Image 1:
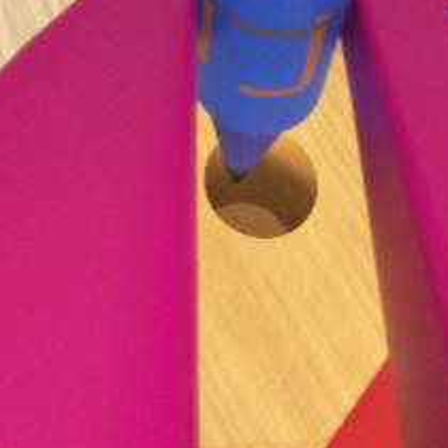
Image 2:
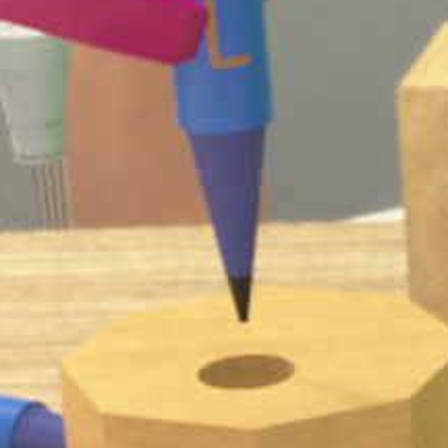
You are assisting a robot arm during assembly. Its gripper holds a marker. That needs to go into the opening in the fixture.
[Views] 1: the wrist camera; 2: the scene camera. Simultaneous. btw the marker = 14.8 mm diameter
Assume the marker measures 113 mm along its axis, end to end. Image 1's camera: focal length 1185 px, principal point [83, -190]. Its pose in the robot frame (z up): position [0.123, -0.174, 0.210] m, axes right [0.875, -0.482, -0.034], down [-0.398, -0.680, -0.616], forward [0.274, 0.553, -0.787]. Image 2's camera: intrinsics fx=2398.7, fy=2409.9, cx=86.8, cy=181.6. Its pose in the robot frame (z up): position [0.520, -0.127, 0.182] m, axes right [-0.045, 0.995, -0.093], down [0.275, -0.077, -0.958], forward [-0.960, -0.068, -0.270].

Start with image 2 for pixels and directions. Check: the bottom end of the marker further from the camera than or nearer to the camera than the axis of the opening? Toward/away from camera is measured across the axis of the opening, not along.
further
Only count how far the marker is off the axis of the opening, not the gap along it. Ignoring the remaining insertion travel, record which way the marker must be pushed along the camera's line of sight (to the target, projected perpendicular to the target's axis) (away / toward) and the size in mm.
Toward, 4 mm
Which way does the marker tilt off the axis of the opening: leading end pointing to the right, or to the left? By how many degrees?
1° right
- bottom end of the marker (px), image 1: [235, 178]
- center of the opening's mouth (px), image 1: [260, 181]
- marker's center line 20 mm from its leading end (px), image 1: [247, 116]
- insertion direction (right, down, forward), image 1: [0.03, 0.62, 0.79]
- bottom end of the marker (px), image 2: [243, 321]
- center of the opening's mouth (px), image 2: [246, 371]
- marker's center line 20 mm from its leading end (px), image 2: [232, 198]
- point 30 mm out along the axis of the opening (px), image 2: [231, 186]
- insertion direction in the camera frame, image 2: [0.09, 0.96, 0.27]
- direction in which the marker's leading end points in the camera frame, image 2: [0.10, 0.96, 0.26]
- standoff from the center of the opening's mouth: 7 mm
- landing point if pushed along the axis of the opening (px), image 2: [247, 361]
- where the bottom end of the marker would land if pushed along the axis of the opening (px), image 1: [232, 196]
